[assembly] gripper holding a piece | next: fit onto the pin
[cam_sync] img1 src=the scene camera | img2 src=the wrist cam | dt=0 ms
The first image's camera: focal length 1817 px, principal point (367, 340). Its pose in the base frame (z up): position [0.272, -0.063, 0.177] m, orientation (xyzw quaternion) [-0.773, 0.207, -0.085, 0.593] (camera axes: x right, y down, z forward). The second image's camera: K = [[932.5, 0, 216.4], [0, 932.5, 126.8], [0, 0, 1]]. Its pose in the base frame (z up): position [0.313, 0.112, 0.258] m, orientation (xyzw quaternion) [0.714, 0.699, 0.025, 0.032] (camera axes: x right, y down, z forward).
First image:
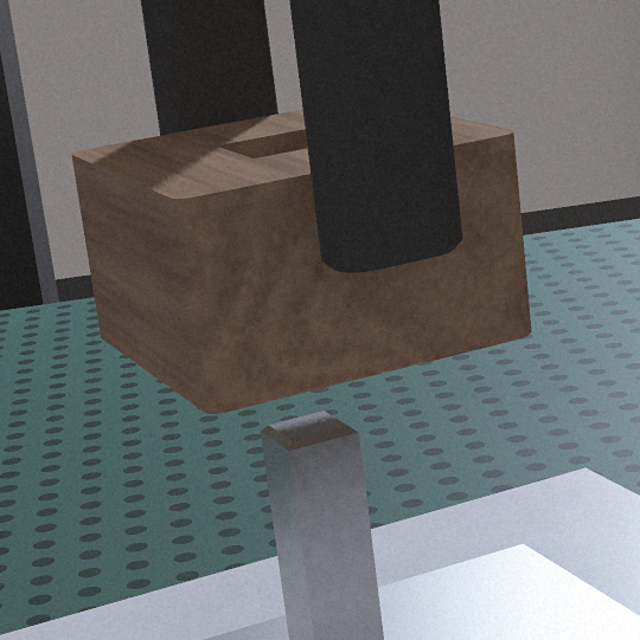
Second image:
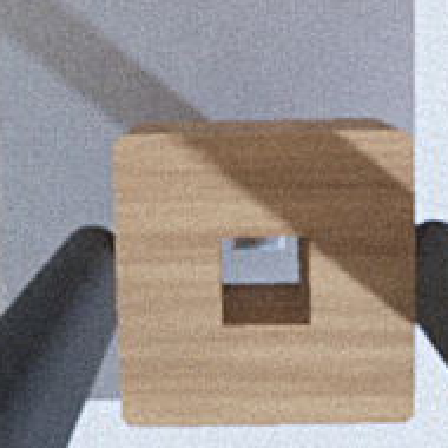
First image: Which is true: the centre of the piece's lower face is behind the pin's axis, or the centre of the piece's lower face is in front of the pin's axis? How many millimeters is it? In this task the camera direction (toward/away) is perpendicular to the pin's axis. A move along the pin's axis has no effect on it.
0 mm

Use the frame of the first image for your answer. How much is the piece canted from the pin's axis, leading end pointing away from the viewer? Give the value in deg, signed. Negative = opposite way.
0
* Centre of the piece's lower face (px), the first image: (307, 336)
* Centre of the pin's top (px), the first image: (308, 425)
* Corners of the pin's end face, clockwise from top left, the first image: (268, 424), (323, 410), (348, 425), (291, 440)
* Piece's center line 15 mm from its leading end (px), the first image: (290, 204)
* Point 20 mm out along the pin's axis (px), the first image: (285, 252)
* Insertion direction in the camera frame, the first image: [0.11, 0.95, 0.28]
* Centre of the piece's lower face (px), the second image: (259, 245)
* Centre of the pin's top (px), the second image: (257, 224)
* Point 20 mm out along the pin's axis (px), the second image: (262, 251)
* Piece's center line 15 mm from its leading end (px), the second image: (263, 268)
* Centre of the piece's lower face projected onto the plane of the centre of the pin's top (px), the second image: (257, 232)
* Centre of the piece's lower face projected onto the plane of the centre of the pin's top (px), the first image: (318, 422)
